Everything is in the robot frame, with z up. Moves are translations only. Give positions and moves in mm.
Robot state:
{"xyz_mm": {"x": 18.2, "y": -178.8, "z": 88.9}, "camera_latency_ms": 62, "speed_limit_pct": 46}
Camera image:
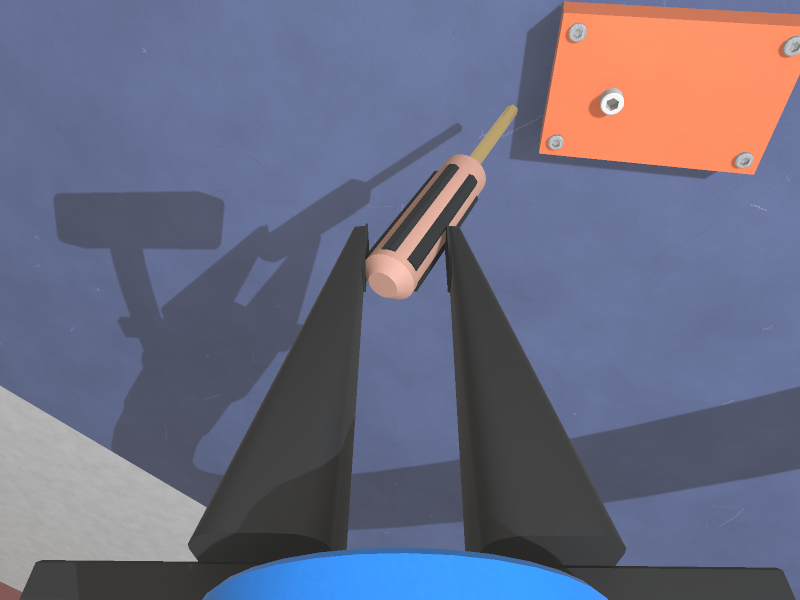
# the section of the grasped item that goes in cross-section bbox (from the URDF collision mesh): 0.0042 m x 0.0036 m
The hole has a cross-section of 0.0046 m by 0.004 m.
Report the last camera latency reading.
62 ms
